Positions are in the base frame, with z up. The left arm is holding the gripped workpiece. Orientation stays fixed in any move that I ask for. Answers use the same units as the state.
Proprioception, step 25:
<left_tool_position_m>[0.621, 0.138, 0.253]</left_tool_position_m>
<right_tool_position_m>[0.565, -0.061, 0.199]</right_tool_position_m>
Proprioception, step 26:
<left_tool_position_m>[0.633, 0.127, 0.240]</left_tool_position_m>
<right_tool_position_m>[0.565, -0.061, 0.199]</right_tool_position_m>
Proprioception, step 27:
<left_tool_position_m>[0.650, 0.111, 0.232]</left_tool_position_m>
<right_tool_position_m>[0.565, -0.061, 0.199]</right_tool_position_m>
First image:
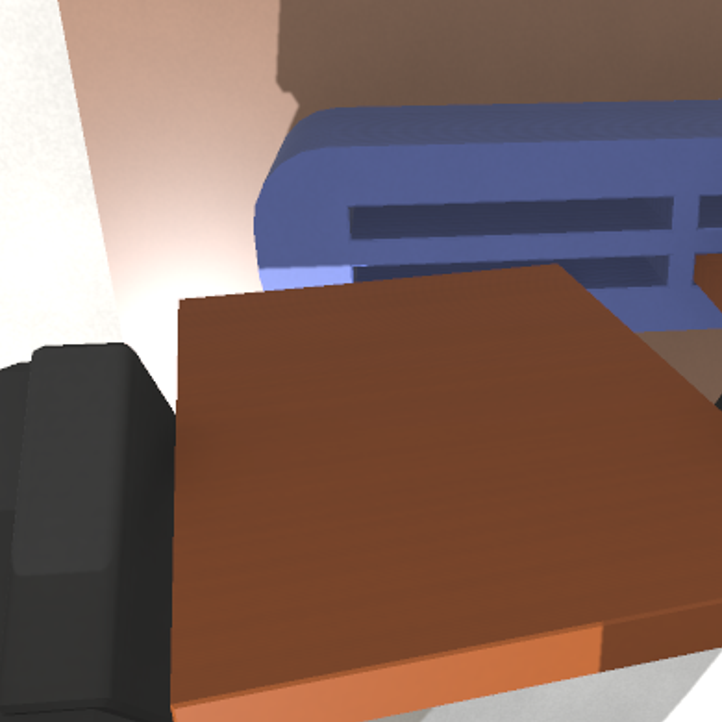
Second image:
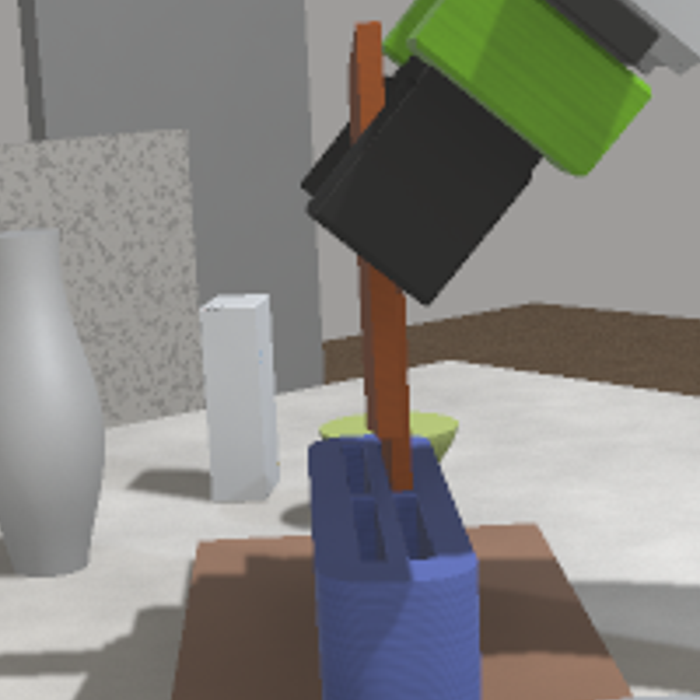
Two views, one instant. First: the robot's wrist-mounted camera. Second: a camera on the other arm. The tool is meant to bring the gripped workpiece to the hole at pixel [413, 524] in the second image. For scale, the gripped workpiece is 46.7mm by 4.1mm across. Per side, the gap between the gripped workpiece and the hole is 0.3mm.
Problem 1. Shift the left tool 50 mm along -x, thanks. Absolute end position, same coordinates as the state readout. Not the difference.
[0.600, 0.111, 0.232]
